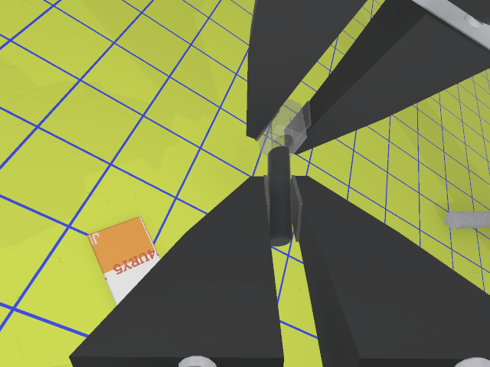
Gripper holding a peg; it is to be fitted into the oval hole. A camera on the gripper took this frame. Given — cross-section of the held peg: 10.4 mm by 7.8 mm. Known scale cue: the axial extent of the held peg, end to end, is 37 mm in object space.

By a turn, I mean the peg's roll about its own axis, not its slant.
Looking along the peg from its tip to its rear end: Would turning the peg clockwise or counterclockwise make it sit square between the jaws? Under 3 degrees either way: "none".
clockwise
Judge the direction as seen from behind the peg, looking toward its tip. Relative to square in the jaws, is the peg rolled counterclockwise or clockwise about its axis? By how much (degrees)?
28 degrees clockwise
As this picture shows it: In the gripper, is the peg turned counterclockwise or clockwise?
clockwise
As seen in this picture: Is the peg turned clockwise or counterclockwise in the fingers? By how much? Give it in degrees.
28 degrees clockwise
